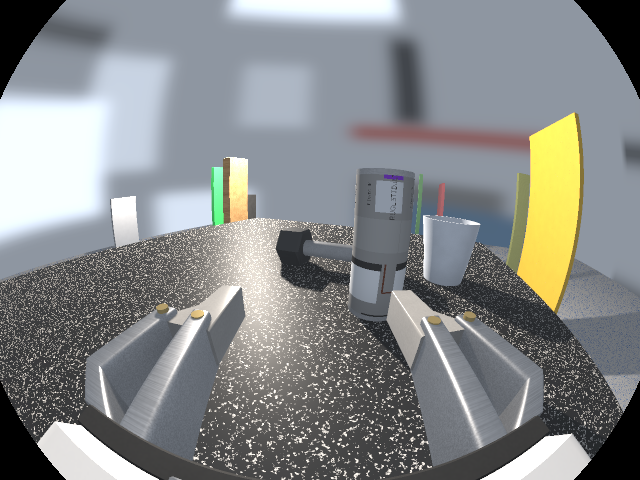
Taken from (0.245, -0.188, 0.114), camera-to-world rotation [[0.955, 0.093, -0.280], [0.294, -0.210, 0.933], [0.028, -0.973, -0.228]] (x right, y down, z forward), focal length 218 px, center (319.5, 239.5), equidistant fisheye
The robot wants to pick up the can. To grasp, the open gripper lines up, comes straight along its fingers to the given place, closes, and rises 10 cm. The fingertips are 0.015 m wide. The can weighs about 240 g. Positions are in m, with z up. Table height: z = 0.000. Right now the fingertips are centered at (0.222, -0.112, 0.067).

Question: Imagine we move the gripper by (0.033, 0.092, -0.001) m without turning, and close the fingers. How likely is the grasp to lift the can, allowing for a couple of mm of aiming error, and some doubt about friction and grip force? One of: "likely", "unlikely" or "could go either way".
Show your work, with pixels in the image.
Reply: Open fingertips: (353, 256) and (426, 256)
Their height above the table: 0.066 m
Way in: clear.
Between the pads: nothing. They close 0.007 m short of it.
Answer: unlikely

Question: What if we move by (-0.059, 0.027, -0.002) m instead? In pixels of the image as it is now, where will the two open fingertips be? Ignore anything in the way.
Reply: (198, 266) and (289, 272)

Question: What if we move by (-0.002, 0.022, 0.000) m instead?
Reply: (265, 283) and (386, 285)

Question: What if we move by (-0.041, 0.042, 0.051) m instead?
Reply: (227, 183) and (326, 183)

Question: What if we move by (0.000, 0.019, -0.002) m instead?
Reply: (265, 289) and (388, 291)

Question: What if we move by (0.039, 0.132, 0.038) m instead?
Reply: (369, 202) and (430, 206)

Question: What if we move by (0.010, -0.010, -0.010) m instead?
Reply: (252, 339) and (407, 340)

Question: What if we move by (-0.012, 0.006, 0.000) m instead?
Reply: (231, 291) and (364, 296)

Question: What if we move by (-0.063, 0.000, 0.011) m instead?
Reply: (159, 258) and (258, 265)
